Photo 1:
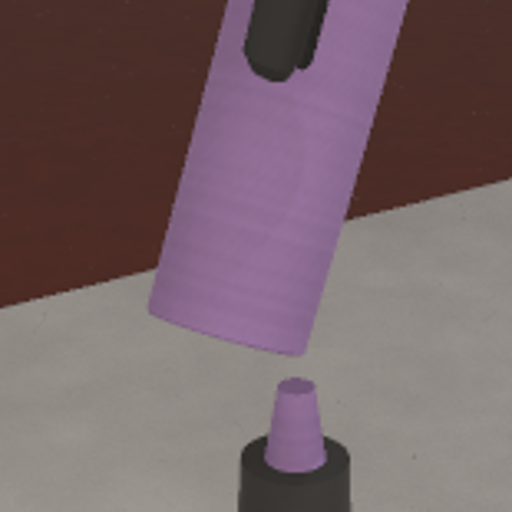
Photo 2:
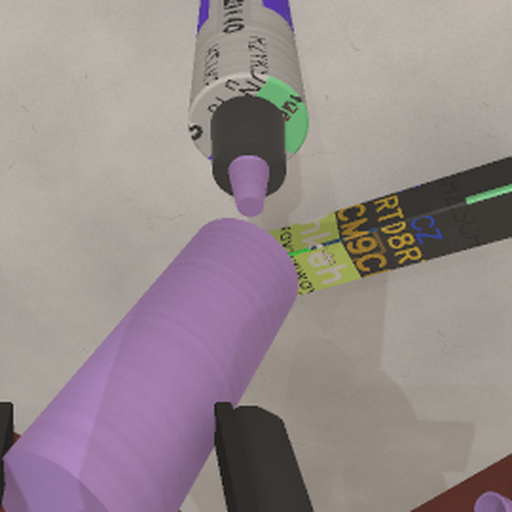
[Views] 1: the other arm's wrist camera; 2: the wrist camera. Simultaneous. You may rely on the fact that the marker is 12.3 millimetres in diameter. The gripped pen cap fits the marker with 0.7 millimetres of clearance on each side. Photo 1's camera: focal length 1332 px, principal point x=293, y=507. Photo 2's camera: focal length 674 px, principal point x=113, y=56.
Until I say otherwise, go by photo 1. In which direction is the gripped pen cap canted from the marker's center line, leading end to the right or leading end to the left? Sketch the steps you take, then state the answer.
Leading end at x=225, y=333
20 mm back along its center line: x=281, y=132
If it were straight, that would be at x=222, y=131
The difference has a component of 58.8 px to the right
At about 10.77 px/mm, that's 58.8 / 10.77 = 5.5 mm
Its back end leans asin(5.5 / 20) = 16° that way, so its leading end points to the left
Answer: Left
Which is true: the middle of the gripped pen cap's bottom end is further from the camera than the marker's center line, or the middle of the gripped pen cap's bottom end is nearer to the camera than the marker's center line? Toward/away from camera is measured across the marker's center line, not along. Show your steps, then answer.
Photo 1: leading end at x=225, y=333, marker at x=296, y=386
Photo 2: leading end at x=243, y=267, marker at x=250, y=207
Let g be the gap along the axis, d the offset away from photo 1's camera, and s the offset to the right in photo 1
s ≈ -6.9 mm
In photo 1 it looks 5.1 mm out along the axis: 0.89 g + 0.45 d + 0.01 s = 5.1
In photo 2 it looks -1.1 mm across the axis (right is positive): -0.95 d - 0.31 s = -1.1
Solving: g = 4.1 mm, d = 3.4 mm
Answer: Further
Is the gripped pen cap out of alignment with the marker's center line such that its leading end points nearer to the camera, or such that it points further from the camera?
Nearer
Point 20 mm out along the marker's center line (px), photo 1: x=299, y=187
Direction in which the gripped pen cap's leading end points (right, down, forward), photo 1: [-0.28, 0.94, 0.20]
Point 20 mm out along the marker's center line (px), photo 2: x=253, y=323
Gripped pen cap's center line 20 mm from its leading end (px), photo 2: x=178, y=361
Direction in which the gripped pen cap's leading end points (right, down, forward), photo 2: [0.54, -0.31, 0.78]
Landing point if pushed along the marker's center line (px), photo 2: x=243, y=247
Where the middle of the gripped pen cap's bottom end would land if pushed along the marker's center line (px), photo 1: x=226, y=370
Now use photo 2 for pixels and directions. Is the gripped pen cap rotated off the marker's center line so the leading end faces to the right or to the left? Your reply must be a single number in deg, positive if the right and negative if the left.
+23
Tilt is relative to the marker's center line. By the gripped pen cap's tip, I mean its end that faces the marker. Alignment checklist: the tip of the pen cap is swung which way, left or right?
right
